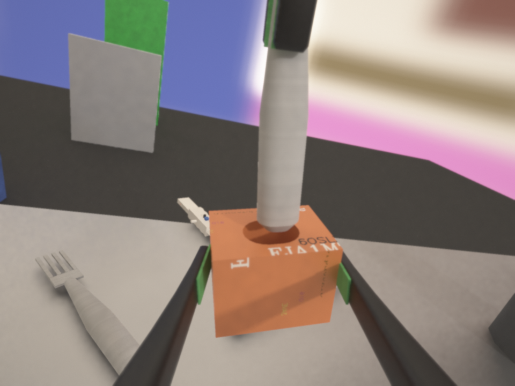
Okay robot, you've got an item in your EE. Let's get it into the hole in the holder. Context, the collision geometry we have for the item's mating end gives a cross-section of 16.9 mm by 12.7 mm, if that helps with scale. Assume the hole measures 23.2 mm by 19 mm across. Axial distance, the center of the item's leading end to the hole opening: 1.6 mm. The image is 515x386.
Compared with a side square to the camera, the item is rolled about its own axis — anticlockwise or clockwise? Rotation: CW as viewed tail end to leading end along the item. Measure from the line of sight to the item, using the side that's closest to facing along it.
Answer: anticlockwise

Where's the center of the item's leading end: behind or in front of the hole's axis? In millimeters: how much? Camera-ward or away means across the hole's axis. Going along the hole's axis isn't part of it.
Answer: behind, 0.7 mm

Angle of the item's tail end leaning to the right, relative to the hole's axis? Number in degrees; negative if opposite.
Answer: 0

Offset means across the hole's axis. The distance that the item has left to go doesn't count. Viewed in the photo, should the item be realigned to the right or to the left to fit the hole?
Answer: Left

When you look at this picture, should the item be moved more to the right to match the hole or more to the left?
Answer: left
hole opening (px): [271, 231]
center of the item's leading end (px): [277, 227]
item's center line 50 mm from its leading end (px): [284, 98]
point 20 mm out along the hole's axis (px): [273, 185]
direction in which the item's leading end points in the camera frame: [-0.02, 0.91, 0.41]
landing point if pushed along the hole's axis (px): [276, 230]
